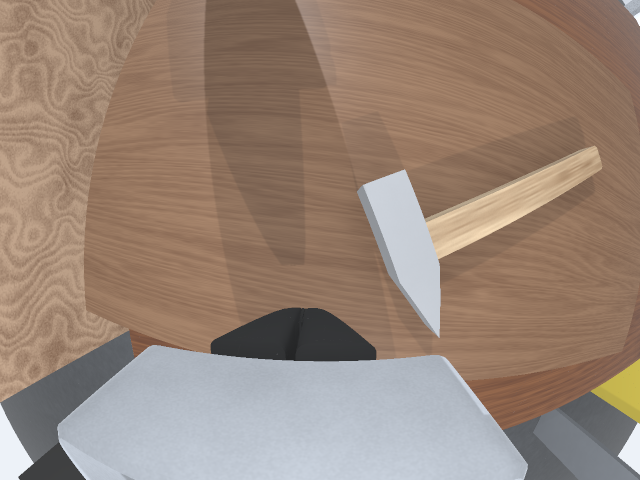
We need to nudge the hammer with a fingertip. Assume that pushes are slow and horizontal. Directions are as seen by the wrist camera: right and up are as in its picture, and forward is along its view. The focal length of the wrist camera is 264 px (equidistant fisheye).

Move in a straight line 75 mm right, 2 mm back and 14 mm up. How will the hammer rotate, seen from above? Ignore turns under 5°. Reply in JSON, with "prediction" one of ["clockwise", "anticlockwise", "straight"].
{"prediction": "anticlockwise"}

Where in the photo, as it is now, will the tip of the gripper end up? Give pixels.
(435, 291)

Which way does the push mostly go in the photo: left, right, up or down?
right

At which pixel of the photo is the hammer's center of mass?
(425, 236)

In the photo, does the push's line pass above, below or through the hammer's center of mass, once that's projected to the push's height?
Below it
